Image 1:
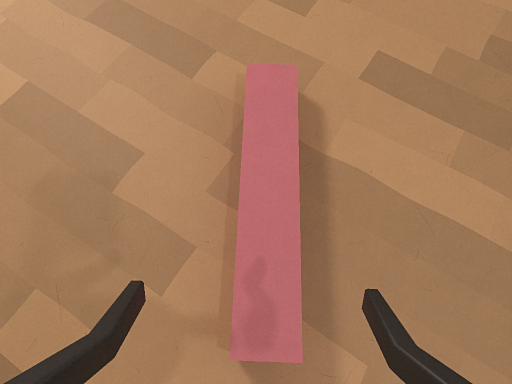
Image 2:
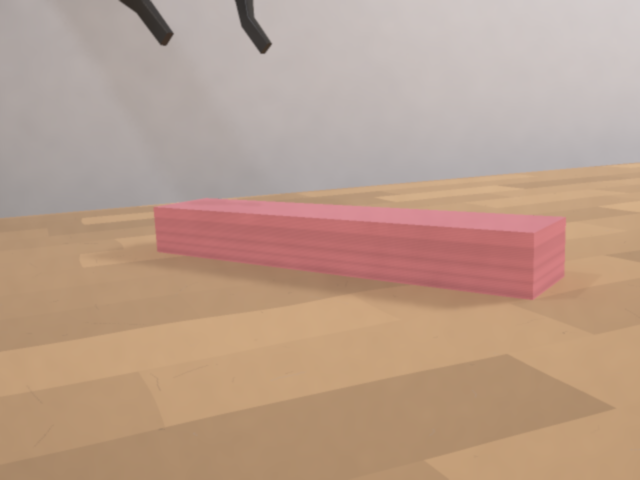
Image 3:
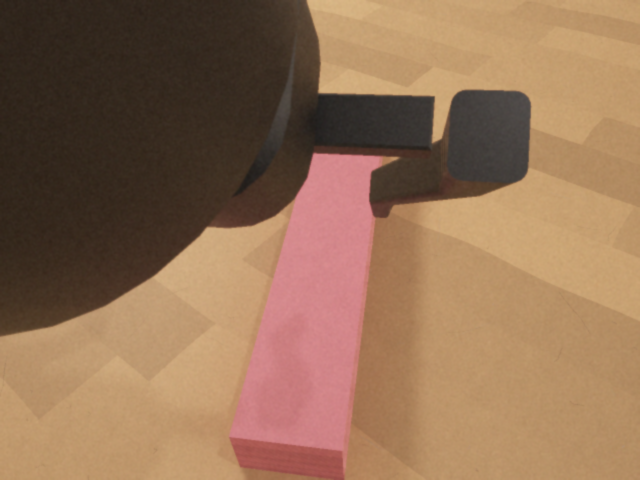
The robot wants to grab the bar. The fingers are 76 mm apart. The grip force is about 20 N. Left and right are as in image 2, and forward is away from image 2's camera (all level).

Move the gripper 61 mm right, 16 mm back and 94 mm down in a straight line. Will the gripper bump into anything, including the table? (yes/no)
yes
